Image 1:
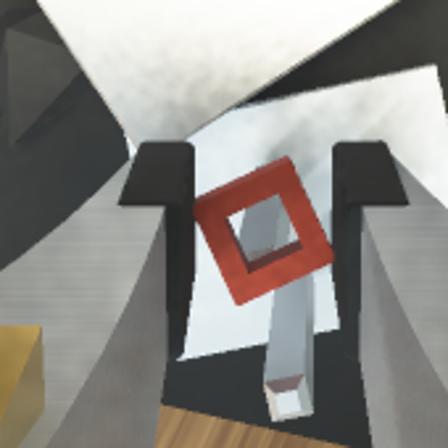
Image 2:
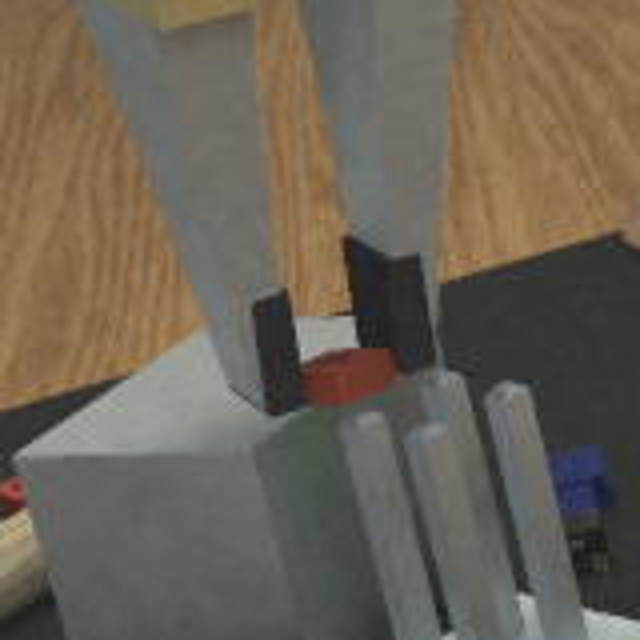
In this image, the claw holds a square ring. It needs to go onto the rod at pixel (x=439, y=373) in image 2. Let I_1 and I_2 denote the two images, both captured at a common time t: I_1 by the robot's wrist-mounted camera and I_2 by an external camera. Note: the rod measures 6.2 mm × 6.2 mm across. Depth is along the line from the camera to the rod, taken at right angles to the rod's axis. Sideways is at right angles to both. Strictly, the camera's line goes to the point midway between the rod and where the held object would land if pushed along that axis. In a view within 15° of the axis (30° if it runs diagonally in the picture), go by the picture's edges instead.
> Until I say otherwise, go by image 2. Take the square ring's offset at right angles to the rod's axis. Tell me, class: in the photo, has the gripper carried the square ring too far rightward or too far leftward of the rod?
It has carried it too far leftward.

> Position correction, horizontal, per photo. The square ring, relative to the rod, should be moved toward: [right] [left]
Right

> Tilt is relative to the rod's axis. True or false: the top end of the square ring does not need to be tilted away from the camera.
True

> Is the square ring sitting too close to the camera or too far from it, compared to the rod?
Too close

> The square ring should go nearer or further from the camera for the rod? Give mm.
Further, 3.3 mm.

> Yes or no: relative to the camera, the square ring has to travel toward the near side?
No
